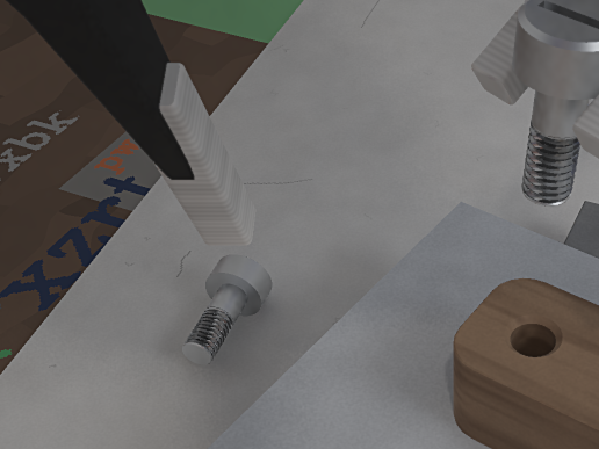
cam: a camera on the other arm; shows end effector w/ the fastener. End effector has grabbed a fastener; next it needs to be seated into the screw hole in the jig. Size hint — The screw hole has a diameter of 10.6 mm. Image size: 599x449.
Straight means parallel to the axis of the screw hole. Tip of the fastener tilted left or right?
Left

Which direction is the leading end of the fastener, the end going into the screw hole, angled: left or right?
left

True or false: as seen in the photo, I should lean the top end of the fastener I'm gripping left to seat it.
True
